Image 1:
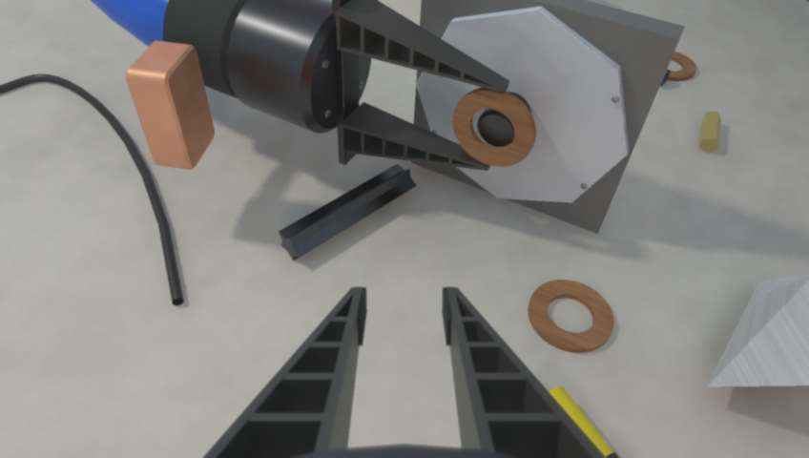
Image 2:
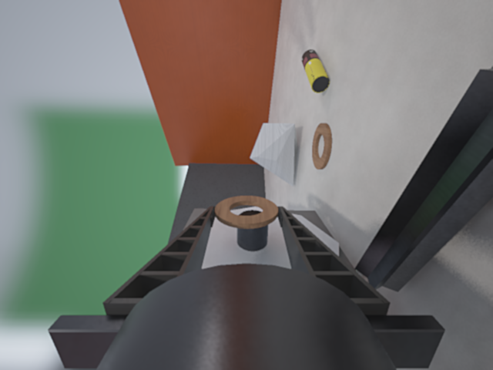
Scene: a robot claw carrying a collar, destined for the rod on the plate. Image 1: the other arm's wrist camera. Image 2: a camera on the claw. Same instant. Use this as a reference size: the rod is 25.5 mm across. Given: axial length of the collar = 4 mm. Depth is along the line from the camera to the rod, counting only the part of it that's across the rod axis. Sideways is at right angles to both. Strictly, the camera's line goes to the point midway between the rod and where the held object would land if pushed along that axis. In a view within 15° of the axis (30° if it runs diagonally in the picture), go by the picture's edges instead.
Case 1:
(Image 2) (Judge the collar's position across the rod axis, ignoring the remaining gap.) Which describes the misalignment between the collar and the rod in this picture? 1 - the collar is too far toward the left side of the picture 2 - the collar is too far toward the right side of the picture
1
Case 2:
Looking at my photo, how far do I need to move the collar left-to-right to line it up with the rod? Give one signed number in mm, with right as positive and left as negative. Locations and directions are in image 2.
+5.2 mm
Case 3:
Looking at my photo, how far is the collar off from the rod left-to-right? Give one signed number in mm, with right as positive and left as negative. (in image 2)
-5.2 mm
